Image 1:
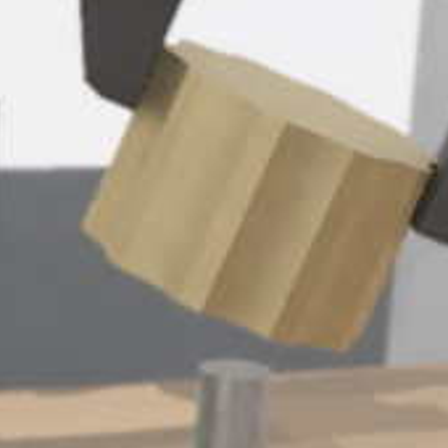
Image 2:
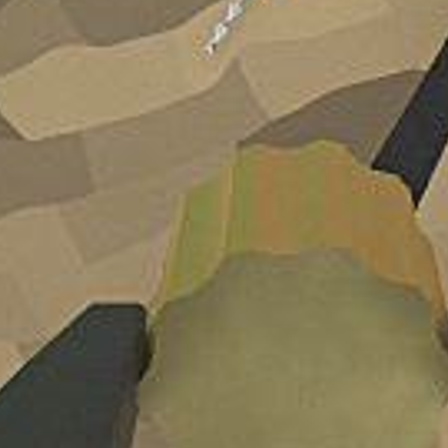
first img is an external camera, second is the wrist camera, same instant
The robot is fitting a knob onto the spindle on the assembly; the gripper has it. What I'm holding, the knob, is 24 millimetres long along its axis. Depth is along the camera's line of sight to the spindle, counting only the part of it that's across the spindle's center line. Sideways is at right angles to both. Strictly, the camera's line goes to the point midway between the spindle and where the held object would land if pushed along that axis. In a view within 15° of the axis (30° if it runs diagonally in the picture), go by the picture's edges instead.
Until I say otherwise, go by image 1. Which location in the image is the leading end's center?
[222, 282]
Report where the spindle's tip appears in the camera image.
[236, 369]
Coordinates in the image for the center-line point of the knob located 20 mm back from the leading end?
[289, 133]
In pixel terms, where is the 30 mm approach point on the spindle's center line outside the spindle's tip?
[256, 116]
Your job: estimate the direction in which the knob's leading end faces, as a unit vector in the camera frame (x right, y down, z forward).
[-0.42, 0.89, 0.18]
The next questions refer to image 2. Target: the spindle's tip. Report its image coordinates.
[329, 307]
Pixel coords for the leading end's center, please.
[298, 261]
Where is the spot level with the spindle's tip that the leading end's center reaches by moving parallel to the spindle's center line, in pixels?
[316, 233]
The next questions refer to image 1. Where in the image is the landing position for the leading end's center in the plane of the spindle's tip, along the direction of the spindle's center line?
[218, 344]
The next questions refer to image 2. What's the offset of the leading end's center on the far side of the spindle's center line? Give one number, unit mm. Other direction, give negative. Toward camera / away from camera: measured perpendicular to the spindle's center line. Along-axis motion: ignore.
-9.2
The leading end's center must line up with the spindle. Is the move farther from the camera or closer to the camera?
farther
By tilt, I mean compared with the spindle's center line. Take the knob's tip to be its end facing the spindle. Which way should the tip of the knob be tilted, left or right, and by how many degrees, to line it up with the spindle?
Right, 18 degrees
